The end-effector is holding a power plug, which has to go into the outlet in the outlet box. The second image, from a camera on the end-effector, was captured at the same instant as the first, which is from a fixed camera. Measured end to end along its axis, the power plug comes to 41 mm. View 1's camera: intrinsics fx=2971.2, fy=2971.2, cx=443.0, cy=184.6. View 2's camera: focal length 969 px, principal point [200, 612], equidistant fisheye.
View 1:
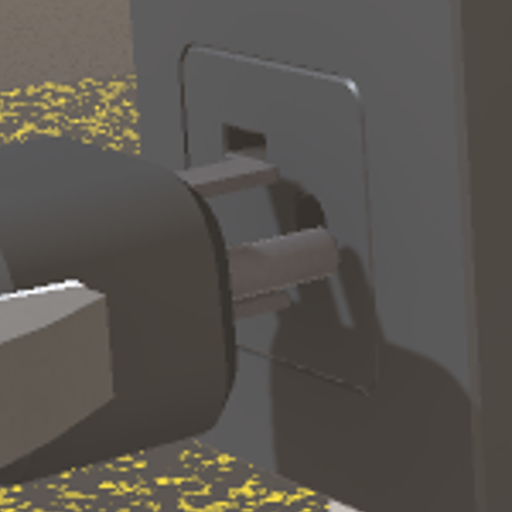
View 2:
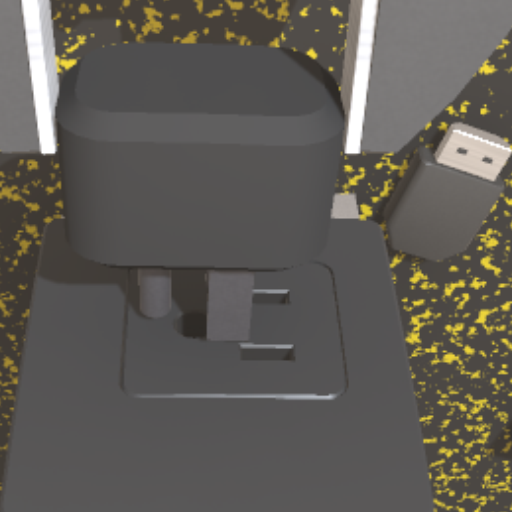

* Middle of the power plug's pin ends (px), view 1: [297, 239]
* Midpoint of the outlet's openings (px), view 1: [275, 214]
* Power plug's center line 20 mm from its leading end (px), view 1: [115, 283]
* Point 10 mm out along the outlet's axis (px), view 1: [189, 232]
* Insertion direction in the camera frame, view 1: [0.81, -0.17, 0.56]
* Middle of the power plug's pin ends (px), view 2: [193, 310]
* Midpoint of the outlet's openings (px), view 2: [232, 323]
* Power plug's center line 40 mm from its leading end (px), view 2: [201, 83]
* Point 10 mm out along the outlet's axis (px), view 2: [234, 275]
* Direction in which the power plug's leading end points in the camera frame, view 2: [-0.03, 0.51, 0.86]
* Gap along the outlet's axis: 0.0015 m
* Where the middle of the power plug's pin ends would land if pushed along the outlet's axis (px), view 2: [193, 317]
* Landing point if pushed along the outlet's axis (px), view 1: [309, 237]
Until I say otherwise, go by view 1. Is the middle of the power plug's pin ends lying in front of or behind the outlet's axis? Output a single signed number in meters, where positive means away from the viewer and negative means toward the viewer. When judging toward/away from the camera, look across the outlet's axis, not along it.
-0.0055
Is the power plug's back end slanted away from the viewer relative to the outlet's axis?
Yes
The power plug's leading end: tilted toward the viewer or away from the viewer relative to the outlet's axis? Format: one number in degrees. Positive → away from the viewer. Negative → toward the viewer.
-2
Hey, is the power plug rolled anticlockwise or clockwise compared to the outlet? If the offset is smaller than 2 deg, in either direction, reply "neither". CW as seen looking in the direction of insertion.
neither
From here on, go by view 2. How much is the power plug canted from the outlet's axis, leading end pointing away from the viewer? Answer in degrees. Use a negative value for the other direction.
-2
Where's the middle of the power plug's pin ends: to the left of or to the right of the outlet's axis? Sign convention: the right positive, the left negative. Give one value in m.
-0.0061
